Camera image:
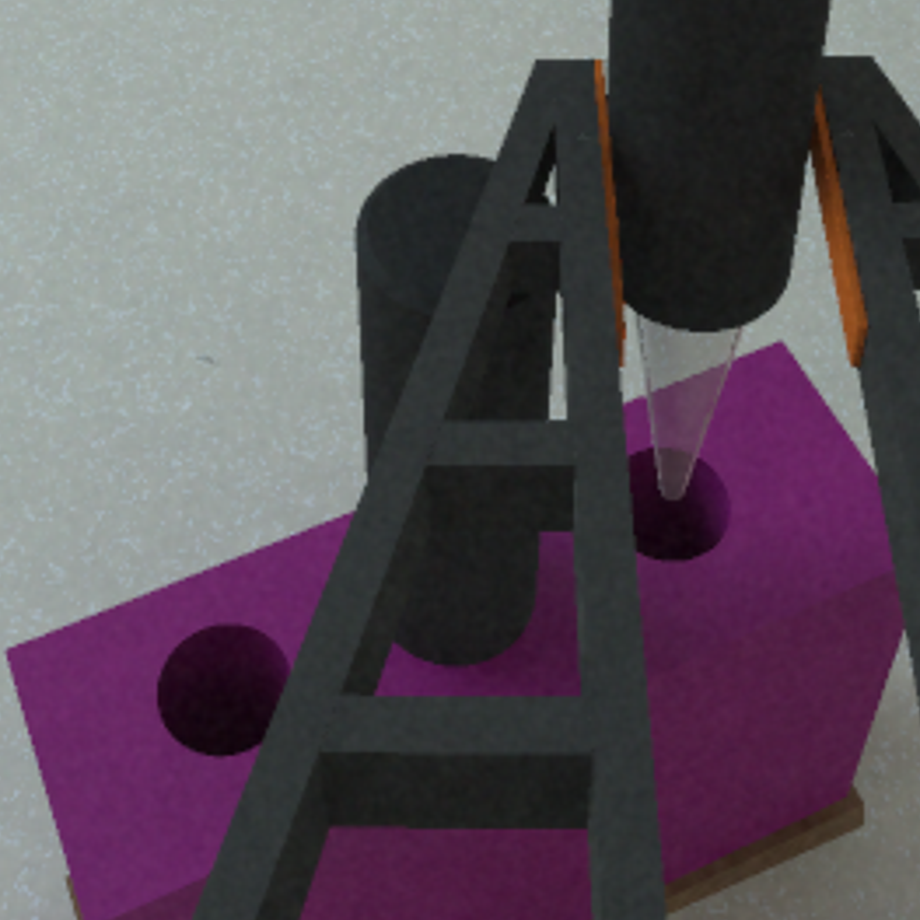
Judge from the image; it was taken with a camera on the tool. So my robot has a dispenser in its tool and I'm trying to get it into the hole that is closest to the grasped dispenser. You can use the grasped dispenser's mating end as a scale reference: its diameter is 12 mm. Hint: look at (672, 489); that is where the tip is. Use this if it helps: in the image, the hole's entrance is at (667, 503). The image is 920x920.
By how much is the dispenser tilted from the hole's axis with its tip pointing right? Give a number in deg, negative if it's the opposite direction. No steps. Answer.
1.9

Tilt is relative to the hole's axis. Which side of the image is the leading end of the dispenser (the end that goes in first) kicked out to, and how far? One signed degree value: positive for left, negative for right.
-1.9°

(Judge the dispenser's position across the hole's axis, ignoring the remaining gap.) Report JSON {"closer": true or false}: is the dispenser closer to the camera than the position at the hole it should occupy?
{"closer": true}

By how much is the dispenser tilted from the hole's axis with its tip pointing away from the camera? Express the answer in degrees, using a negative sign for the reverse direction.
-1.5

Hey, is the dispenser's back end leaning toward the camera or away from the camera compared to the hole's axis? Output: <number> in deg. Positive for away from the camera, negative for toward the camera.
1.5

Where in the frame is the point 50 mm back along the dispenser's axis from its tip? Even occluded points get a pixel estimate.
(704, 148)

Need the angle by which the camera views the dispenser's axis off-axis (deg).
32.8°

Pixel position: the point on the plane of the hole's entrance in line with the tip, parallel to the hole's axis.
(663, 543)
